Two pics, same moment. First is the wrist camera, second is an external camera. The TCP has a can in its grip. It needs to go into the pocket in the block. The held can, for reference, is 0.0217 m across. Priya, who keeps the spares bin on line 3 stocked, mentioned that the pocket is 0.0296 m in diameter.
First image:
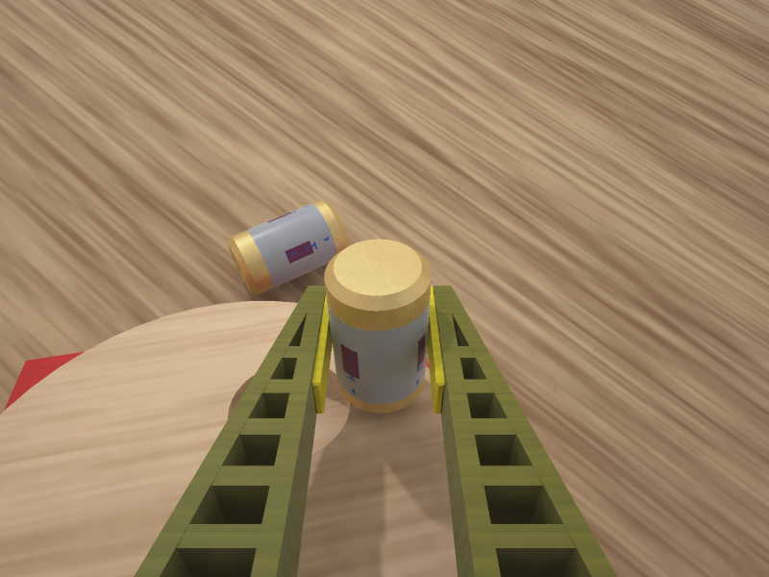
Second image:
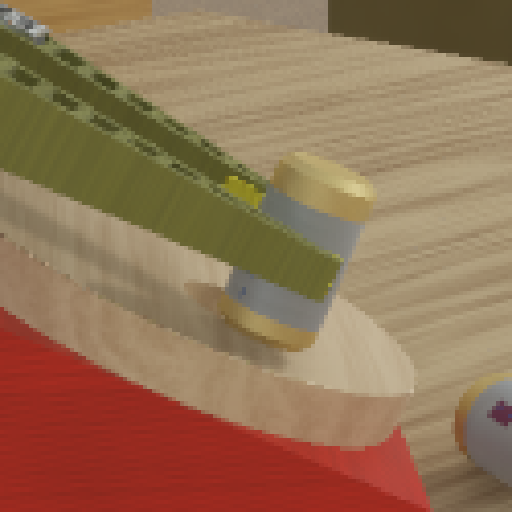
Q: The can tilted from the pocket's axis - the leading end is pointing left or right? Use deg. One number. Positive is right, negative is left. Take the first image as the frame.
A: 1.4
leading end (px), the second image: x=262, y=333
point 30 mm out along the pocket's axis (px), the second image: x=306, y=190
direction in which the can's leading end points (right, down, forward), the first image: [0.01, 0.74, 0.67]
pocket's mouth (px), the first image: x=289, y=406
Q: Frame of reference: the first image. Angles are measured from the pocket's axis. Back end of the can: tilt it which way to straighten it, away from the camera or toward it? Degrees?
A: Away from the camera, 2.8°
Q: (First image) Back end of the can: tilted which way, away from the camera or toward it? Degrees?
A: Toward the camera, 2.8°
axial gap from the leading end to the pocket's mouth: 2.9 mm
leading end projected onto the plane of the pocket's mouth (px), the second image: x=255, y=346
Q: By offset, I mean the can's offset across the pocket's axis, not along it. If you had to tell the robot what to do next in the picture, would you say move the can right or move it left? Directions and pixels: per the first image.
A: I'd say move it left.
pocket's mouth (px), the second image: x=246, y=313
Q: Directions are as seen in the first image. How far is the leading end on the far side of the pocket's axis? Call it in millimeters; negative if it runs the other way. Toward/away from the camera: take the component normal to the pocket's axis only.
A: 2.3
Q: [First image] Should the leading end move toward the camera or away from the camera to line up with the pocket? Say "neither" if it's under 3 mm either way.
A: neither
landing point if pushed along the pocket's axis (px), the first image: x=381, y=388
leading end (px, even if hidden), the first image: x=381, y=380
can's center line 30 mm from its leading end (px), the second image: x=318, y=201
